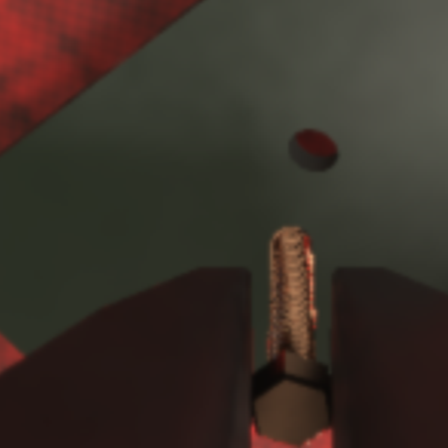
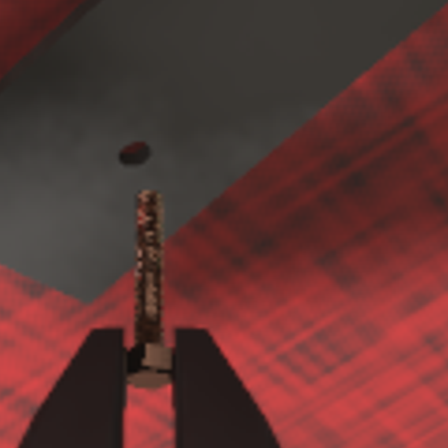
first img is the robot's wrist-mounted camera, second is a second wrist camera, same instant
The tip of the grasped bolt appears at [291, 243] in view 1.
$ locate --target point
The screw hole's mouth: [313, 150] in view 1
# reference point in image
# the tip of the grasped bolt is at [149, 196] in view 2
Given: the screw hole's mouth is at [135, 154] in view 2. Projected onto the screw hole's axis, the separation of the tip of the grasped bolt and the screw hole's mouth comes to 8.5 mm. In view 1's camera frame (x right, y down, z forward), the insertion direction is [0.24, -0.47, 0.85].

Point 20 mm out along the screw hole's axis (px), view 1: [243, 328]
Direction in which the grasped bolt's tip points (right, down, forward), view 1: [0.00, -0.32, 0.95]
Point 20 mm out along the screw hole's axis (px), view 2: [179, 297]
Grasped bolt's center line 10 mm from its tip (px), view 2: [149, 283]
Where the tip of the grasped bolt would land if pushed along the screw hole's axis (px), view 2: [131, 141]
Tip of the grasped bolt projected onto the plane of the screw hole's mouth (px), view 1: [317, 175]
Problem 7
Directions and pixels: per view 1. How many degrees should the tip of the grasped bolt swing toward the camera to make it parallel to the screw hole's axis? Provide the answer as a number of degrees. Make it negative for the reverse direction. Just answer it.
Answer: 14
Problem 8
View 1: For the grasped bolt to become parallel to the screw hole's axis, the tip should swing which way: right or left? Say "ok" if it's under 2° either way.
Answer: Right
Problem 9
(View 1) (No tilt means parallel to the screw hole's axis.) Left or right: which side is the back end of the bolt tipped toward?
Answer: Right
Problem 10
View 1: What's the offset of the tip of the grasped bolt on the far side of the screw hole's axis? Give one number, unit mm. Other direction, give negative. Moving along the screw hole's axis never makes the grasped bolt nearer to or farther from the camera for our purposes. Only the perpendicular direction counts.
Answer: 2
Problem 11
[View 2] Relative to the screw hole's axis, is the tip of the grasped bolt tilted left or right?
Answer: Right
